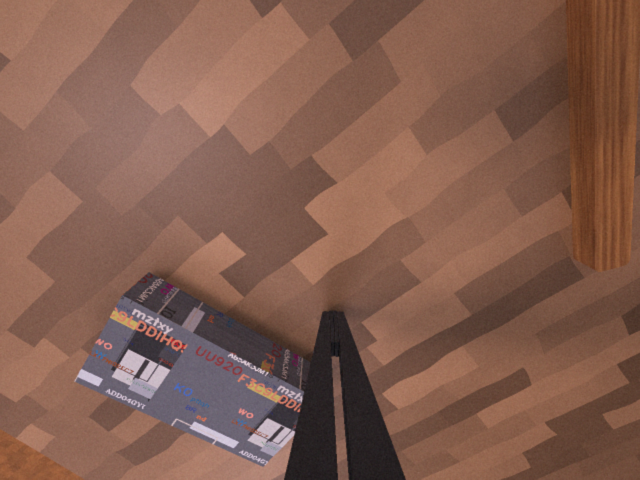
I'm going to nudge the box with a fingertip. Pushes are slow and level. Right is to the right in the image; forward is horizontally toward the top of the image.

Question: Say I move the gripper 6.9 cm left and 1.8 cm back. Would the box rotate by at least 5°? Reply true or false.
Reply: true
